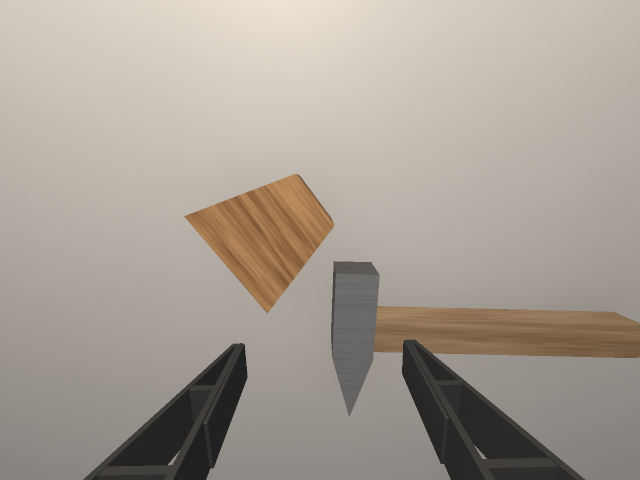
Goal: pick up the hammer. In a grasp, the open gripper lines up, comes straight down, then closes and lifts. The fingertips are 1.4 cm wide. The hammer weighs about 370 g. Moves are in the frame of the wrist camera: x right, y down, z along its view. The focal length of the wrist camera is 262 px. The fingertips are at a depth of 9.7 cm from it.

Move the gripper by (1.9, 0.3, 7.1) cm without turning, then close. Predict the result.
A finger hits the hammer on the way in.
